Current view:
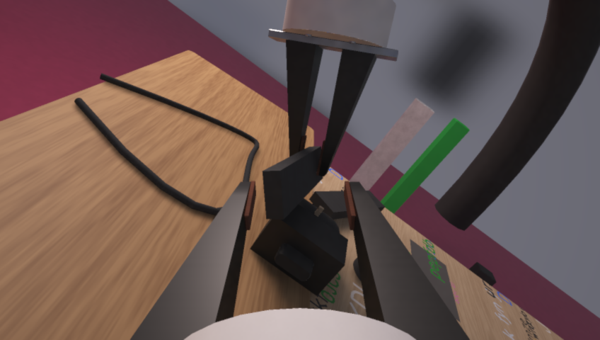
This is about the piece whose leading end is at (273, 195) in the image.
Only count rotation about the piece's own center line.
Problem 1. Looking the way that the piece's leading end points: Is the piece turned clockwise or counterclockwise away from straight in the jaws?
Clockwise
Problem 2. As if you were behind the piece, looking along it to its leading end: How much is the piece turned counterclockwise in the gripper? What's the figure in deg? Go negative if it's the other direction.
-15
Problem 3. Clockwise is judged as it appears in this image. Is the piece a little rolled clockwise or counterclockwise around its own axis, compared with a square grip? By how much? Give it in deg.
15 degrees counterclockwise
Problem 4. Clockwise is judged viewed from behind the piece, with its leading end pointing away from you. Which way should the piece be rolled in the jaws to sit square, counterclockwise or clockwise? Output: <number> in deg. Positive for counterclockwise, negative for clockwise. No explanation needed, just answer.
15
